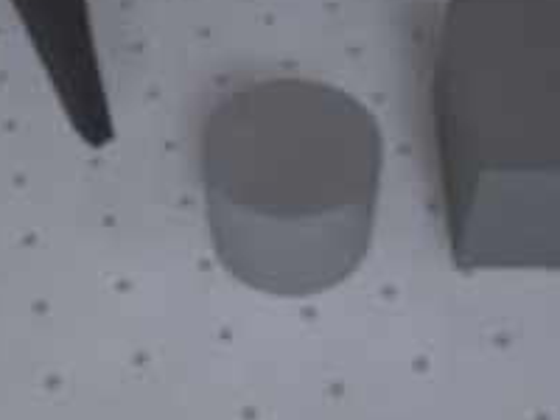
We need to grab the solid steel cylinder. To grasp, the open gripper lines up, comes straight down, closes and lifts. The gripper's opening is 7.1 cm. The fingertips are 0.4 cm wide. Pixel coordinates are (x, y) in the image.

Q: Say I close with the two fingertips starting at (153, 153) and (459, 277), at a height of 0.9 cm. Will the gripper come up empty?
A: No.
